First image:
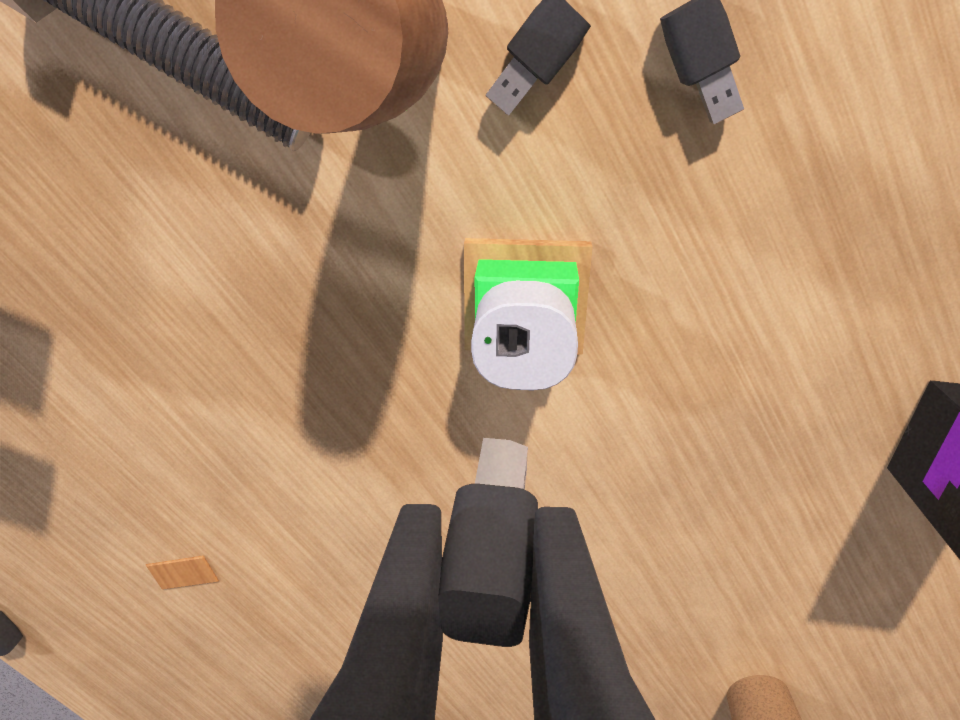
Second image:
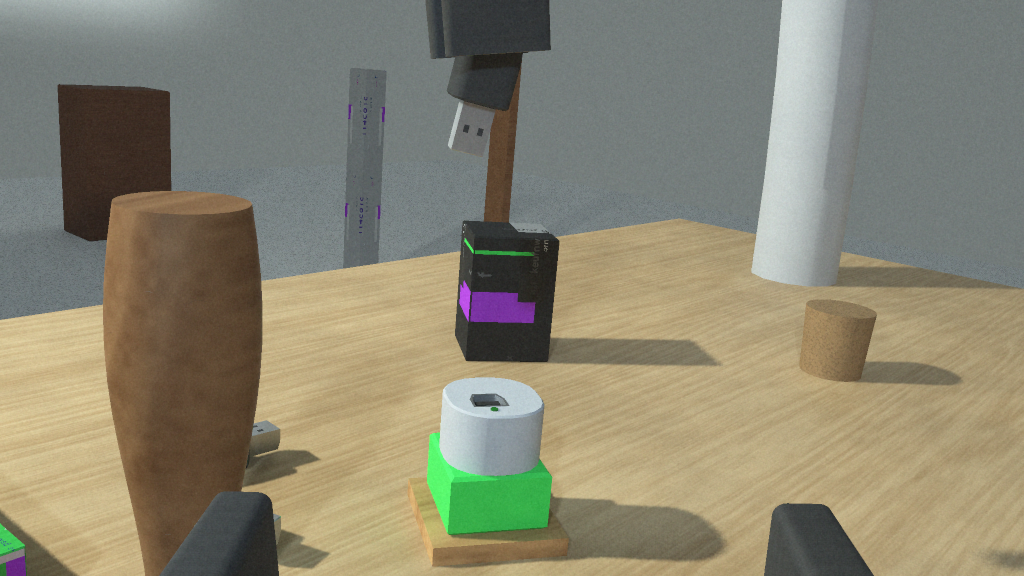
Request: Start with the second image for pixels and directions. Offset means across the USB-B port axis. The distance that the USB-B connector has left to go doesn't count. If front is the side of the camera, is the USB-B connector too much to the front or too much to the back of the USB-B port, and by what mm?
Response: Too much to the front, 2.5 mm.

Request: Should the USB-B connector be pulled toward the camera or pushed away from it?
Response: pushed

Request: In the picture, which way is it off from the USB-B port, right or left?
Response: left

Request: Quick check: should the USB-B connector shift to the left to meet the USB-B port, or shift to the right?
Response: It should shift to the right.

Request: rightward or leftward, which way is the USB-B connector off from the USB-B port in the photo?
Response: leftward

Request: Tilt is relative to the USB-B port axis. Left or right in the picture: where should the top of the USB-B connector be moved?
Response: Left
